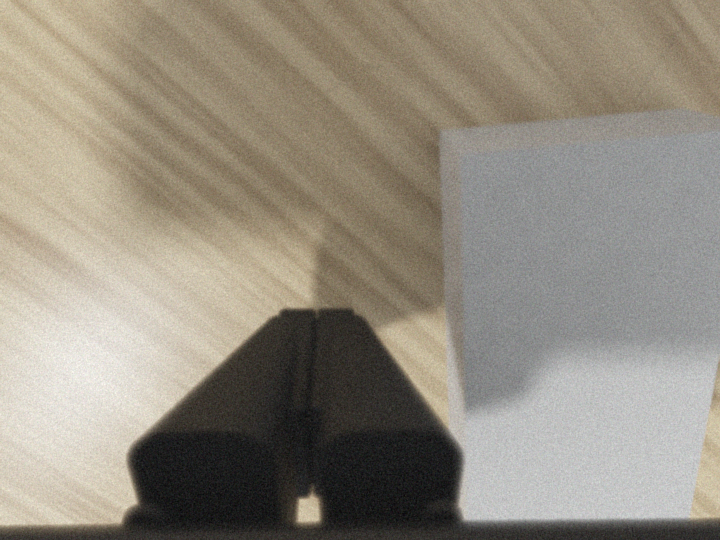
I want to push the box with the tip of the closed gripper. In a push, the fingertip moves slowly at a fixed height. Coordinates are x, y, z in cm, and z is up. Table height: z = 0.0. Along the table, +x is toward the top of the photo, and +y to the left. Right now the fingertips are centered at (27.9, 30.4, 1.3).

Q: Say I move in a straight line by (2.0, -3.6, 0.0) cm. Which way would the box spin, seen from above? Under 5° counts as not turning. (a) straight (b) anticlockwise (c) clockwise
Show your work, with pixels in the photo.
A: The push goes from (318, 349) to (507, 258).
In the photo, it goes mostly right.
The center of mass is at (569, 336). Projected to the push's height, it's at (571, 340).
The push's line passes above the center of mass.
Pushing right, above the center of mass, turns it clockwise.
Answer: c

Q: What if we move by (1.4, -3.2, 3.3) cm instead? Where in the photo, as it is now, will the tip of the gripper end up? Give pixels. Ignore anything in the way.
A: (534, 384)

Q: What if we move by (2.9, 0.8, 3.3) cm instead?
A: (237, 288)
